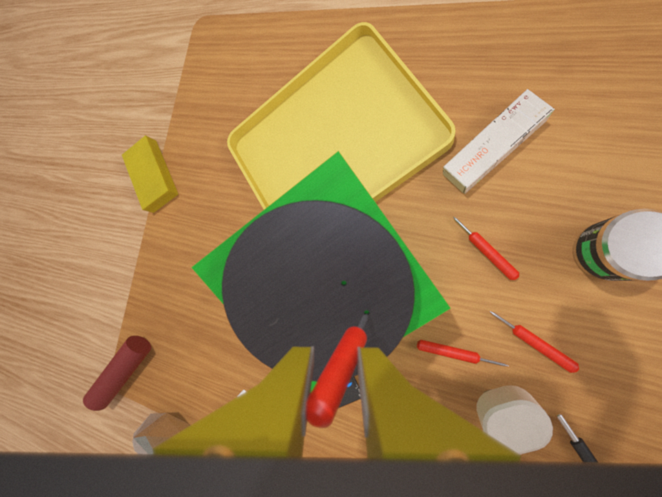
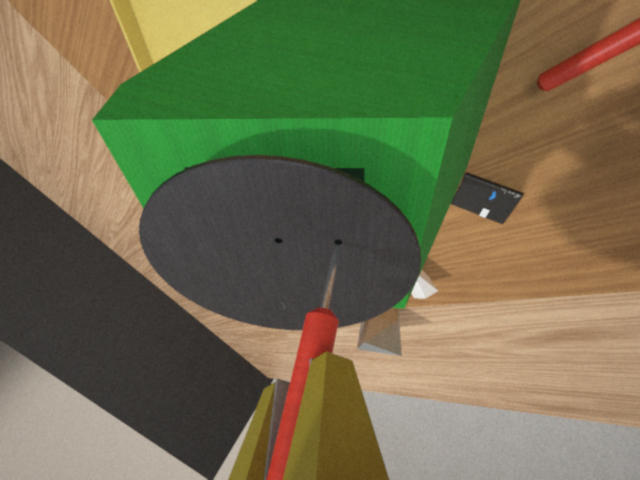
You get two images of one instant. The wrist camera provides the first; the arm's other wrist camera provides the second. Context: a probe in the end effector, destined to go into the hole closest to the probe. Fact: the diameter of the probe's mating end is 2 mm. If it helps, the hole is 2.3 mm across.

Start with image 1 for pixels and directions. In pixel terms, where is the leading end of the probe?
(366, 314)

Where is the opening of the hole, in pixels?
(366, 312)

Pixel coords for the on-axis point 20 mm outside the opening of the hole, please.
(369, 337)

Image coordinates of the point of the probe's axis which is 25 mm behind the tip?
(352, 344)

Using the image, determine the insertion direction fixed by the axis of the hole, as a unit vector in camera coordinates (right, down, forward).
[0.07, -0.25, 0.97]

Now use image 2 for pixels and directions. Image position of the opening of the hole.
(338, 242)

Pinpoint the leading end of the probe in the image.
(338, 245)

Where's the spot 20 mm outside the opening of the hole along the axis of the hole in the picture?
(334, 308)

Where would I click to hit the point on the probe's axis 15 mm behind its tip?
(326, 298)

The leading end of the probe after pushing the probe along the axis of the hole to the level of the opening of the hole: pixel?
(338, 242)

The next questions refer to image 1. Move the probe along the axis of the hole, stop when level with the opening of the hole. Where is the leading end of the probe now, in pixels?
(366, 312)

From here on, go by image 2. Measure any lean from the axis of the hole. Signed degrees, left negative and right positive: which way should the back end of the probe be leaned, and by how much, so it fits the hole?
+8.3°

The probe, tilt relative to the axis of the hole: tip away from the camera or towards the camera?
towards

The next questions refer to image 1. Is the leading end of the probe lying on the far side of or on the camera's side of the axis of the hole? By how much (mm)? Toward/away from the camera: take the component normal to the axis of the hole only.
0.0 mm
